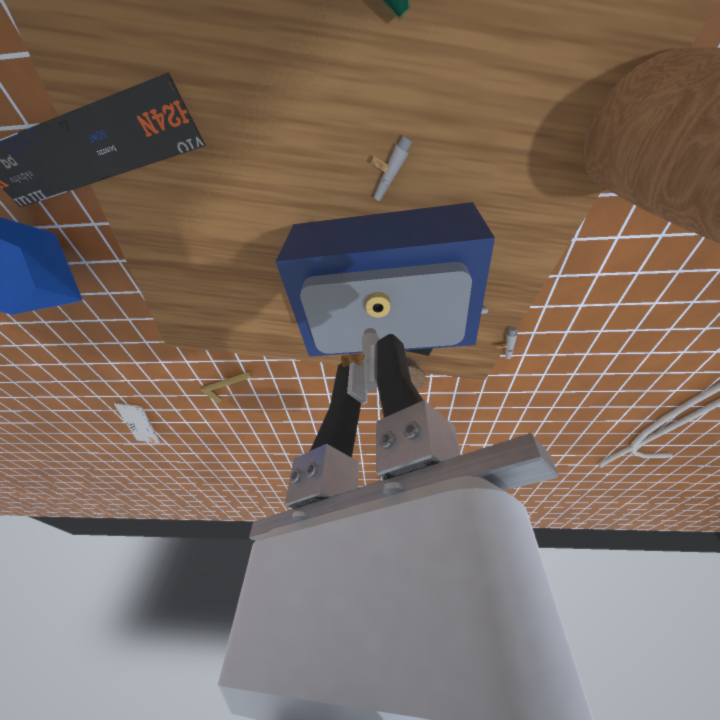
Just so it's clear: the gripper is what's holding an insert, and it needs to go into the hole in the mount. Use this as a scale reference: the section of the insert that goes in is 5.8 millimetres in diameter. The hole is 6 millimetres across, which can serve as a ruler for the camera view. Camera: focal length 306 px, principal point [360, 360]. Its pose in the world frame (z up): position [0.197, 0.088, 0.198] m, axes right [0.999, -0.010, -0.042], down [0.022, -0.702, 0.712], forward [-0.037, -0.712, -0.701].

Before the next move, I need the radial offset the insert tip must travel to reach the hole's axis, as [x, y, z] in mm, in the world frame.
[3.8, -5.8, 0.0]

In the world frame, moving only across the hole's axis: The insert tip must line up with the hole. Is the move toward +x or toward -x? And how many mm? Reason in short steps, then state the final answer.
Move to the right ≈ 3.7 mm, along [1.00, 0.01, 0.00]
Move further from the camera ≈ 5.8 mm, along [0.01, -1.00, 0.00]
x: 3.7 × 1.0 + 5.8 × 0.01 = 3.8 mm
Final answer: +x, 3.8 mm

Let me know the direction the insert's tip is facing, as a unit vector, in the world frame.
[-0.03, -0.02, -1.00]

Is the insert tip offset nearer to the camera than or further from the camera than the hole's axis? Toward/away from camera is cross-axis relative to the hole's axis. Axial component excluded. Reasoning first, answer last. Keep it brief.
Tip at [370, 332], hole at [378, 308]
Gap along the axis ≈ 27.2 mm
Pushed straight in, it lands at [371, 298]
Its miss has a component of 9.2 px nearer to the camera
Scale that way ≈ 1.59 px/mm
Offset = 9.2 / 1.59 = 5.8 mm
Final answer: Nearer

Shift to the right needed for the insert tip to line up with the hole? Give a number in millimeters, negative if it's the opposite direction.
3.7

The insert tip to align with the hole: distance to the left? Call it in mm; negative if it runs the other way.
-3.7
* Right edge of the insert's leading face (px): [376, 332]
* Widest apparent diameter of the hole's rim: 11 px
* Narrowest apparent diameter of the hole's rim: 9 px
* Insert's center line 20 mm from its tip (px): [370, 363]
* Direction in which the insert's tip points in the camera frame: [0.01, -0.69, 0.72]
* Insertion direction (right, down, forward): [0.04, -0.71, 0.70]
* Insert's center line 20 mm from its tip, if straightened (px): [369, 364]
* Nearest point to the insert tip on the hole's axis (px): [378, 342]
